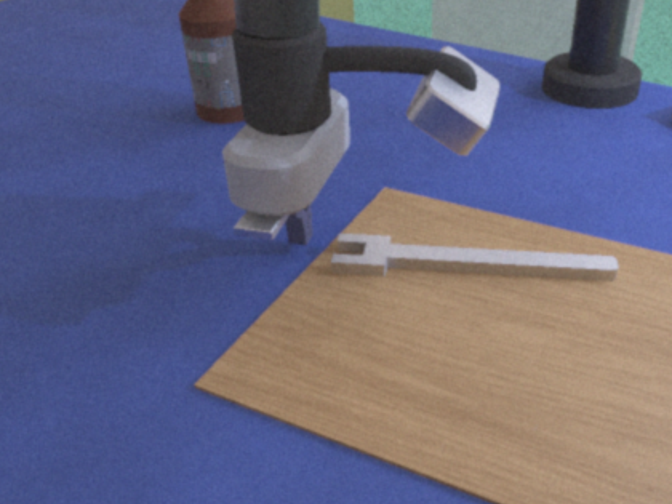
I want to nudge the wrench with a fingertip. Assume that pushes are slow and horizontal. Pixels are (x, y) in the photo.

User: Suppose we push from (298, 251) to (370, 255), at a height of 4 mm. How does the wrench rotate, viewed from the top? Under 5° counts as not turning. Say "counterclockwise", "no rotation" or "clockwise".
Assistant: no rotation
